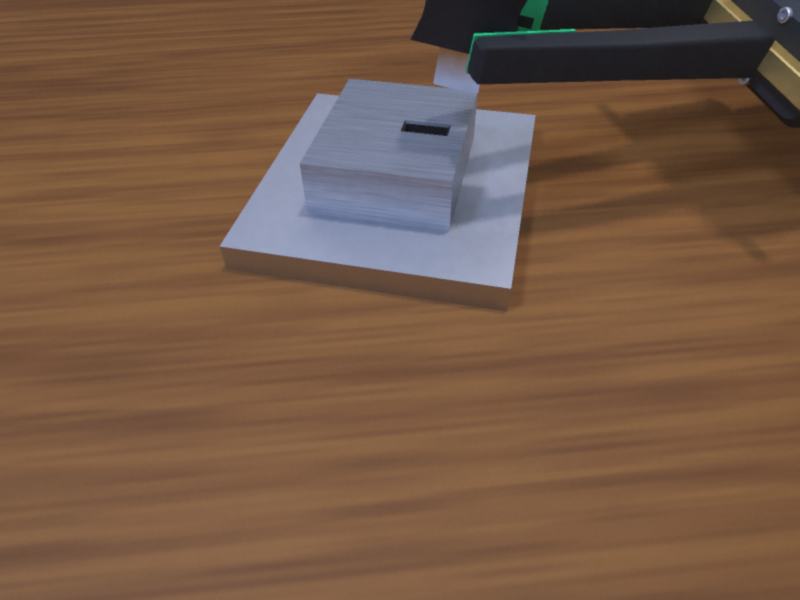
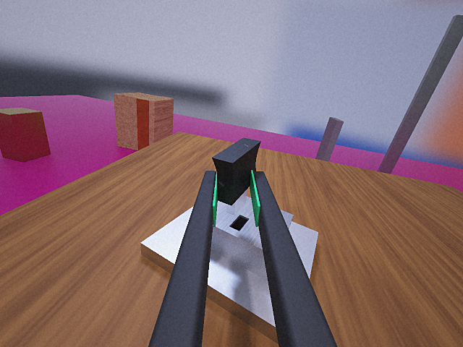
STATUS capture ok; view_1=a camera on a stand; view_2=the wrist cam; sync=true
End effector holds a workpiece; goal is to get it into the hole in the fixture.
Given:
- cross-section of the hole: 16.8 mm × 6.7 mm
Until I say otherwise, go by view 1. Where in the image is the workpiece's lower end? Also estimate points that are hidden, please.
(456, 85)
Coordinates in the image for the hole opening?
(425, 127)
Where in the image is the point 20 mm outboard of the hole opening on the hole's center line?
(426, 78)
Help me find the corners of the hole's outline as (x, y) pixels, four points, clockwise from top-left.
(406, 121), (448, 125), (445, 134), (402, 130)
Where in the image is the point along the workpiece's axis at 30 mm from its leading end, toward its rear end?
(474, 3)
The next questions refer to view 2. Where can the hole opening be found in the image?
(239, 222)
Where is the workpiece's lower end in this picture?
(236, 207)
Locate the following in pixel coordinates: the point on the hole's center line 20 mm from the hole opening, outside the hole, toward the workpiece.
(244, 200)
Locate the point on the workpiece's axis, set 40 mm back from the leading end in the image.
(238, 152)
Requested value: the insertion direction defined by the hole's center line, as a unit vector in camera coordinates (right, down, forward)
[-0.16, 0.90, 0.40]
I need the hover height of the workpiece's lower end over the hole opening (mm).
19.1 mm
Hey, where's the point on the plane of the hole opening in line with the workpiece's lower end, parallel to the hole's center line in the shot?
(232, 229)
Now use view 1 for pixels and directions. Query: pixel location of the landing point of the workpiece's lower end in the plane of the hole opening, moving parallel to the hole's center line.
(454, 132)
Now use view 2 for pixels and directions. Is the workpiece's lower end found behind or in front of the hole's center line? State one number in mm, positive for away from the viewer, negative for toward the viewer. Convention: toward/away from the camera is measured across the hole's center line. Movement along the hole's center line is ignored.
-10.3
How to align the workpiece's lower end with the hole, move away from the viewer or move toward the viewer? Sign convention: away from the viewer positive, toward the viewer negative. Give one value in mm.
10.3
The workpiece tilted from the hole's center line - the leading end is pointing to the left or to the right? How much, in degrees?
Right, 7.1°
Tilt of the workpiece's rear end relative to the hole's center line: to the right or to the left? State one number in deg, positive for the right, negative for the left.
-7.1
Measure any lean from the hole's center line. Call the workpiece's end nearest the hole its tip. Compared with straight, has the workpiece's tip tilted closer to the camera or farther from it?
Farther from the camera.
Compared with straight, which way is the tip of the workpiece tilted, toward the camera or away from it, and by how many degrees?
Away from the camera, 6.6°
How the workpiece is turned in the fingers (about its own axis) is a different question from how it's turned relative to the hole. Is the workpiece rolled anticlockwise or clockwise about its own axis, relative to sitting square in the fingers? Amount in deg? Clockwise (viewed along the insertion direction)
Clockwise, 30.3°
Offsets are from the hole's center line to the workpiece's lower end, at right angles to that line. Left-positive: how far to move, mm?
-4.4 mm
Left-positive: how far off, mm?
4.4 mm
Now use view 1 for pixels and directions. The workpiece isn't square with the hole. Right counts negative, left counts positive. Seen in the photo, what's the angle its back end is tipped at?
-7.7°
